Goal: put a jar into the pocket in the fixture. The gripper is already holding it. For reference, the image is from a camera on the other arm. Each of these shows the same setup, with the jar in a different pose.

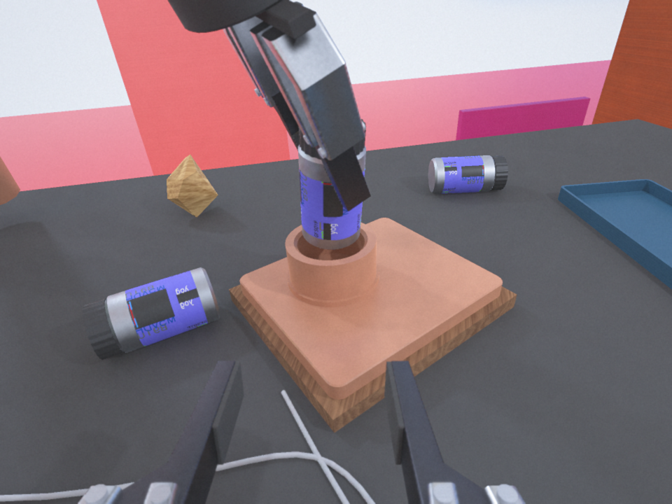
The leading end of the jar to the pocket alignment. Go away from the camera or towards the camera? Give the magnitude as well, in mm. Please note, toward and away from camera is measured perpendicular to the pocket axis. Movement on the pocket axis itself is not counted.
Towards, 3.9 mm

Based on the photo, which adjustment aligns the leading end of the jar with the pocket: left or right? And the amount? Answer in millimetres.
Left, 0.6 mm
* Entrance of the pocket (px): (330, 239)

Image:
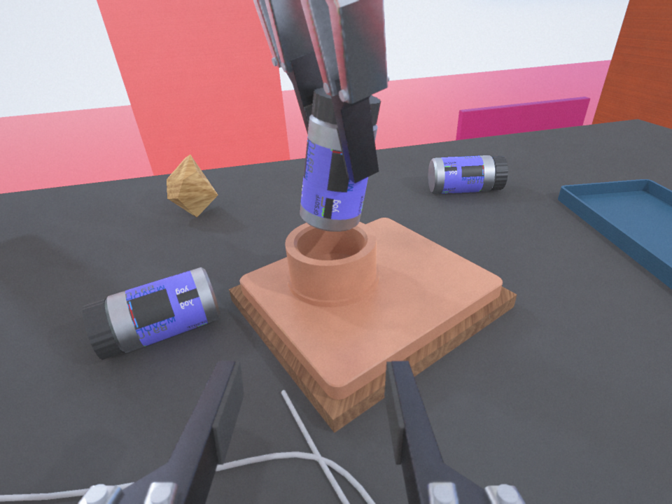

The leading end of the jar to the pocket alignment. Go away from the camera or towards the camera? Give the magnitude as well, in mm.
Away, 0.4 mm

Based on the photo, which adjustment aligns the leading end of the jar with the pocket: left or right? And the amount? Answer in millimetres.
Left, 0.2 mm
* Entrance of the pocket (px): (330, 239)

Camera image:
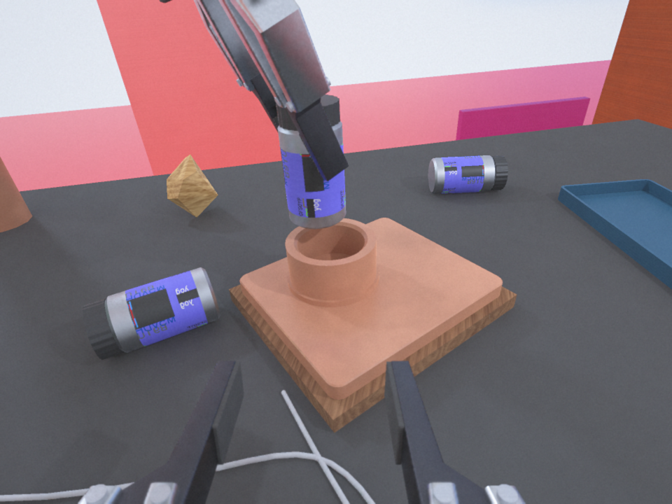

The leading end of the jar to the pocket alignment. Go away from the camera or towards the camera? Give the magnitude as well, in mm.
Towards, 14.2 mm

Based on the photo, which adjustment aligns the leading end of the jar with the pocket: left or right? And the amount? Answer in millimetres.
Right, 7.3 mm
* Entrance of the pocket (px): (330, 239)

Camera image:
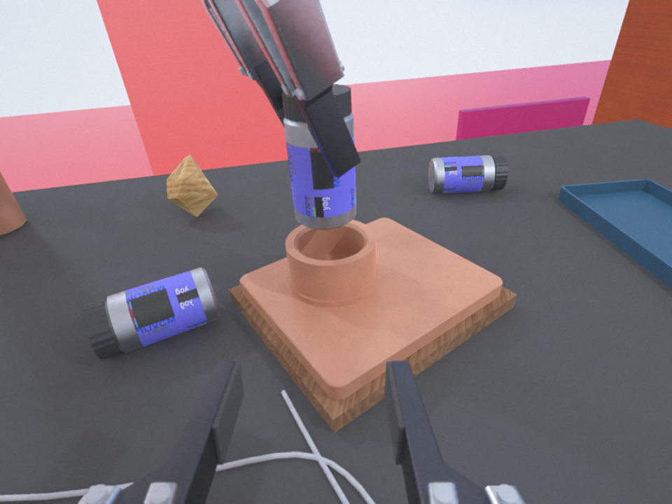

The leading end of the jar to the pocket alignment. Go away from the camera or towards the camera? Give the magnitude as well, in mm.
Away, 2.4 mm

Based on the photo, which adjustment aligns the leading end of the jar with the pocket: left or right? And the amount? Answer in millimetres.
Right, 1.9 mm
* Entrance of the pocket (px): (330, 239)

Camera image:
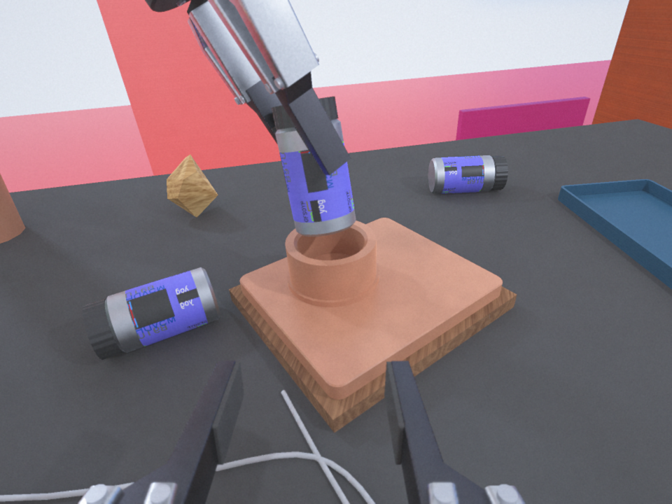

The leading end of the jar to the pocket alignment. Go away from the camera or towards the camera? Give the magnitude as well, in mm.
Away, 6.1 mm

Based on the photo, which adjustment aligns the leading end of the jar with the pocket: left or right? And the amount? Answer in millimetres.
Right, 2.2 mm
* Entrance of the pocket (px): (330, 239)

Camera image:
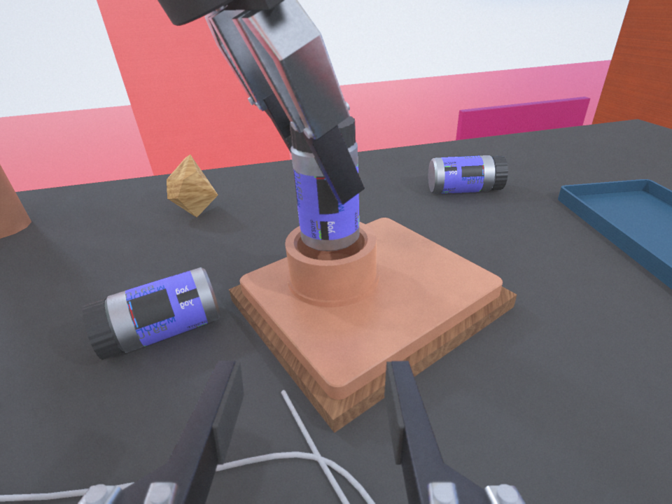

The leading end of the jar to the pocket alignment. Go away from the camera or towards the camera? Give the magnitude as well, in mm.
0.0 mm

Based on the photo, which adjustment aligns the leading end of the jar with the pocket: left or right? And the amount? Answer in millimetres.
0.0 mm
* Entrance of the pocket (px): (330, 239)

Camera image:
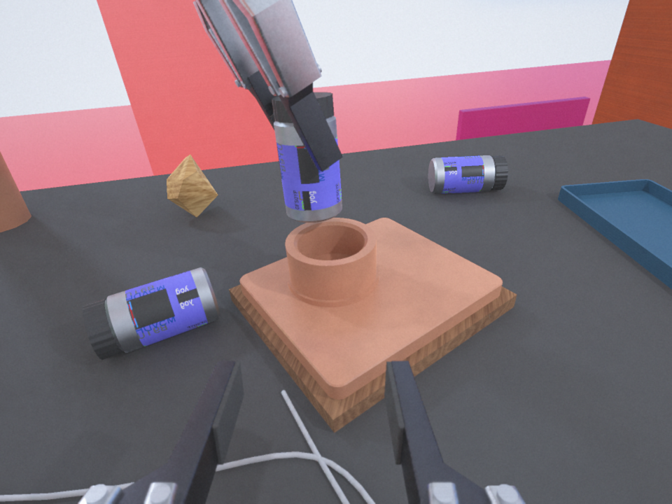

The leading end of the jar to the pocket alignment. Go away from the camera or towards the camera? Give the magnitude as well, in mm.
Towards, 19.0 mm

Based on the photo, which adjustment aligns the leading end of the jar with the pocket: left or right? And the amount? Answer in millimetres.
Right, 9.3 mm
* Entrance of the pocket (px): (330, 239)
